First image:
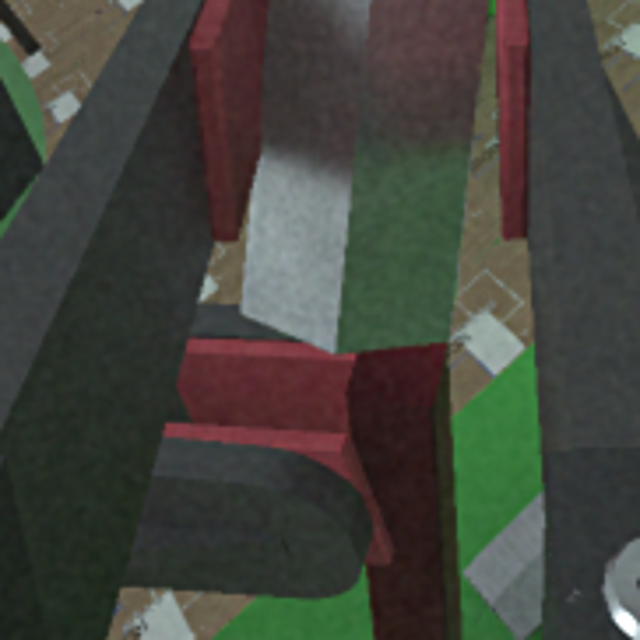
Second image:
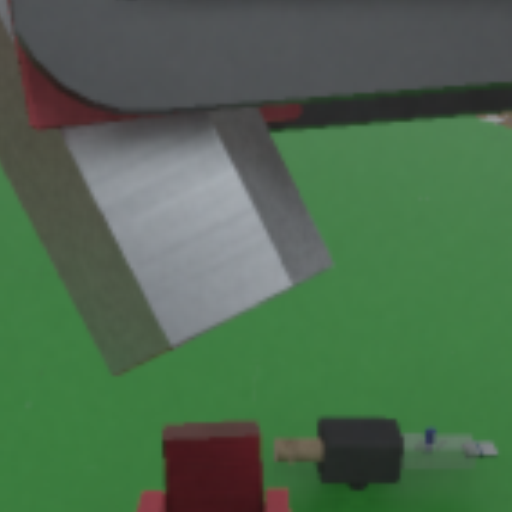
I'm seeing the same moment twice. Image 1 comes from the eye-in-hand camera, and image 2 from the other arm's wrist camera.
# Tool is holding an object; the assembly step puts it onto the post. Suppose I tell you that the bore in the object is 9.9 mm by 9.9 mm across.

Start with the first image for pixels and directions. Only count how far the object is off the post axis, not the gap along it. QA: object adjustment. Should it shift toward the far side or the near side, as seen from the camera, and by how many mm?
Far side, 0.7 mm

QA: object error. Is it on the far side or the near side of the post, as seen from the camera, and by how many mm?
Near side, 0.7 mm

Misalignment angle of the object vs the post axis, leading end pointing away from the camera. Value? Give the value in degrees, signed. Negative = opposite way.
-22

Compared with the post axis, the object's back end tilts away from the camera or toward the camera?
away

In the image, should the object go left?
No

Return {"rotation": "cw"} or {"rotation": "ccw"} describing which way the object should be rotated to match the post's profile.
{"rotation": "cw"}

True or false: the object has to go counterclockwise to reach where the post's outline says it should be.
False.

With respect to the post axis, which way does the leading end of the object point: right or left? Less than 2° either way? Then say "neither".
left

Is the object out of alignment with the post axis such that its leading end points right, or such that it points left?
left
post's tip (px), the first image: (397, 366)
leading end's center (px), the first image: (353, 304)
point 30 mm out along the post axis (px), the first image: (380, 150)
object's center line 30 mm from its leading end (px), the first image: (383, 16)
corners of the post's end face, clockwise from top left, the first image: (364, 327), (448, 336), (433, 407), (343, 398)
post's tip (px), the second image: (211, 429)
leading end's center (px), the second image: (225, 322)
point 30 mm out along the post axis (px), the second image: (194, 115)
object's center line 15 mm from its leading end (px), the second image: (150, 176)
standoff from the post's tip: 10.8 mm
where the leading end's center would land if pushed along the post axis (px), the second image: (230, 434)
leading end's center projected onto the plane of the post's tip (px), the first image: (361, 376)

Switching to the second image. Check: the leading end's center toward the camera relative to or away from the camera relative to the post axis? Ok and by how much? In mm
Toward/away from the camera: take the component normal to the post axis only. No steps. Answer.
toward, 3.6 mm

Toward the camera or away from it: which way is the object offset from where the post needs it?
Toward
